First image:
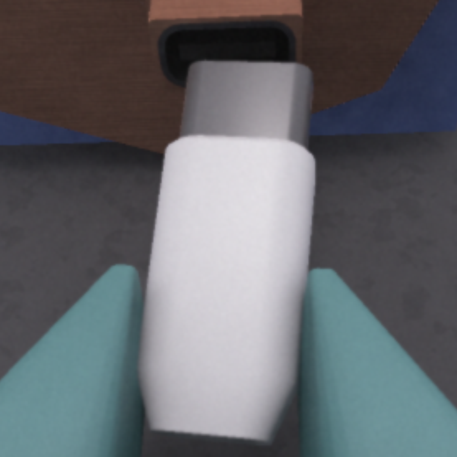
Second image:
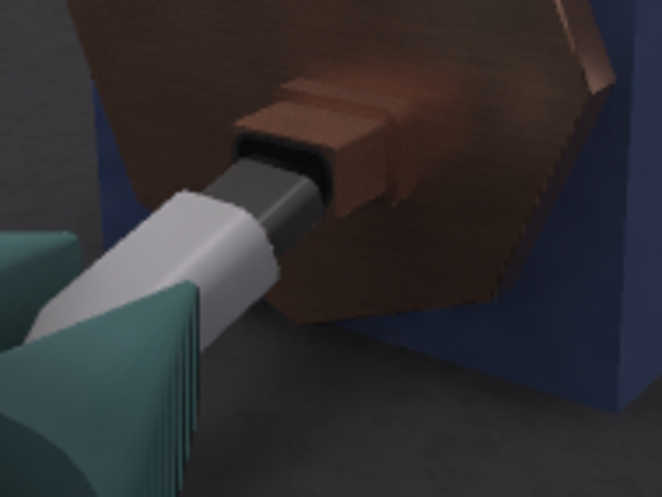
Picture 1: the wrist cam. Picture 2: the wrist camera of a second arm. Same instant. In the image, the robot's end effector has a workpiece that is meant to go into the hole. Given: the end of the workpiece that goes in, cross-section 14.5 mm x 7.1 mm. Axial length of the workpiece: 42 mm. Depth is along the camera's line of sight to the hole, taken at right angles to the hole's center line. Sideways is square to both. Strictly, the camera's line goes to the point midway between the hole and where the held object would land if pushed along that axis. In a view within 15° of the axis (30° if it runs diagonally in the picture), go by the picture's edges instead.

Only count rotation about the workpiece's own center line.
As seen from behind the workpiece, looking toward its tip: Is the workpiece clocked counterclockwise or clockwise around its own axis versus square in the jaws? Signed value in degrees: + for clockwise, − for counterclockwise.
-7
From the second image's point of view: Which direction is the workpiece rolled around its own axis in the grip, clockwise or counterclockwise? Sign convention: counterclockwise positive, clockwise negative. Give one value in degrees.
7
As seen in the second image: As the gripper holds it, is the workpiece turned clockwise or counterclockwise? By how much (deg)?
7° counterclockwise
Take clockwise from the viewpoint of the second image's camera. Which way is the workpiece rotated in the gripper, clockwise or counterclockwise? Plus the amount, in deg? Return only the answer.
7° counterclockwise
